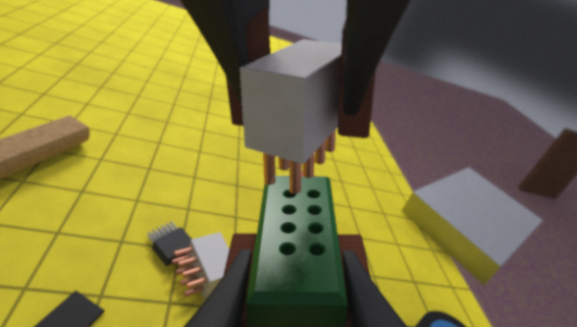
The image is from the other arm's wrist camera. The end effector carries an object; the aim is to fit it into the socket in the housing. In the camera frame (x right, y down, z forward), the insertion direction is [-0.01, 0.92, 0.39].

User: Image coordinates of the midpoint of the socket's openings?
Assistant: [301, 218]
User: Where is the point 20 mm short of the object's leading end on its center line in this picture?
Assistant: [303, 103]
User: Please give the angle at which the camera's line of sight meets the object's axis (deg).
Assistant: 57
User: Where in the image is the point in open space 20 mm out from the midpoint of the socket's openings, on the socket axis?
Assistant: [302, 162]
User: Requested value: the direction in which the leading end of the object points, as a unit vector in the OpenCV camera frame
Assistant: [-0.01, 0.92, 0.39]
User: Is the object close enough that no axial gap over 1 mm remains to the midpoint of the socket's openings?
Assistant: No
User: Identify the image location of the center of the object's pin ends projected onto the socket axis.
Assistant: [302, 174]
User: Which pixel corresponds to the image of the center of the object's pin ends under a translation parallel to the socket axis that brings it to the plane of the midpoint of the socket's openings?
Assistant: [301, 207]
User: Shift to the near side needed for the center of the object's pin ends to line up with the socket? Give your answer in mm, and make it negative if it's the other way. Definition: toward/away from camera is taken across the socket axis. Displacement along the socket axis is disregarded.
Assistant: 5.1
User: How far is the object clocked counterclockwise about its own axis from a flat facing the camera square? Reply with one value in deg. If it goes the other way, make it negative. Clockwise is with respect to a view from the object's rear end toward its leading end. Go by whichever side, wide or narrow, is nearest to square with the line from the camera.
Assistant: -26
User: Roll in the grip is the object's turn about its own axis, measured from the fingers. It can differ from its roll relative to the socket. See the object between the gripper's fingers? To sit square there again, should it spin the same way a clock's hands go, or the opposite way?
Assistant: It should spin the opposite way to a clock's hands, by 16°.
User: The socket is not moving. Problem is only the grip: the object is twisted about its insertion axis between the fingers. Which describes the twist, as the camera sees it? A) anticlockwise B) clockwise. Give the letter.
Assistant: B
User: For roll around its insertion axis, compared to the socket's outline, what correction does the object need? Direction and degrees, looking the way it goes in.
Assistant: Counterclockwise 27°
